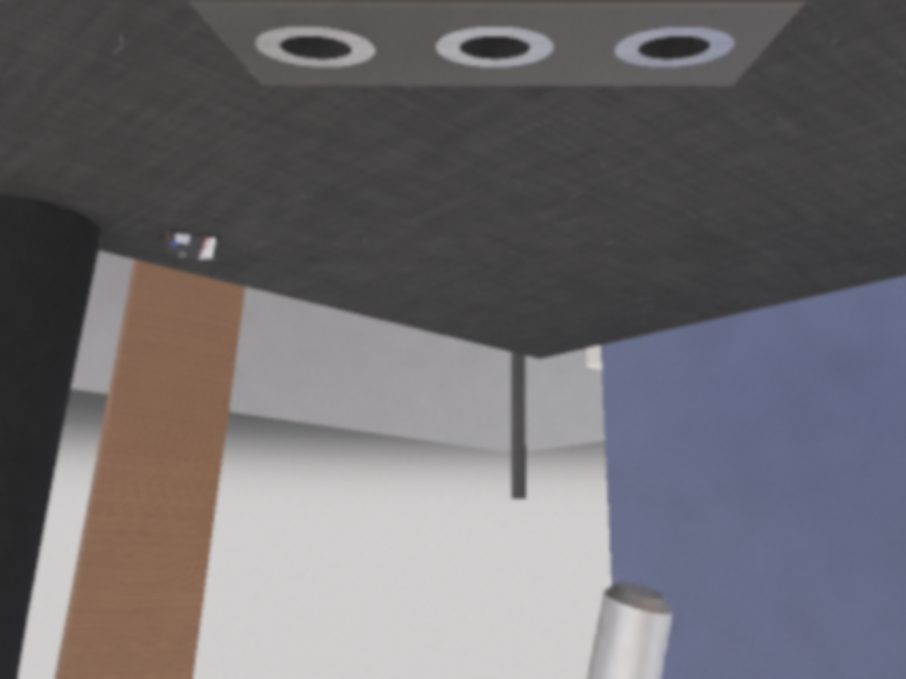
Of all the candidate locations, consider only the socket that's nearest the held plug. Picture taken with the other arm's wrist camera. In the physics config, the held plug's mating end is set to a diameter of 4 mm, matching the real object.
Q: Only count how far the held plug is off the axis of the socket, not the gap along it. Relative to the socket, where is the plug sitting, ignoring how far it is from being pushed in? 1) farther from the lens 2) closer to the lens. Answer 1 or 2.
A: 2
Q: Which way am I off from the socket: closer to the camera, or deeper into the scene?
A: Closer to the camera.
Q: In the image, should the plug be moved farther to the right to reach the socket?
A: Yes
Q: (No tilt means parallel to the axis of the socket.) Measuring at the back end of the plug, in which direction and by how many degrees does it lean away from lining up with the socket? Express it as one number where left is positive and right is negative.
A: +13.1°
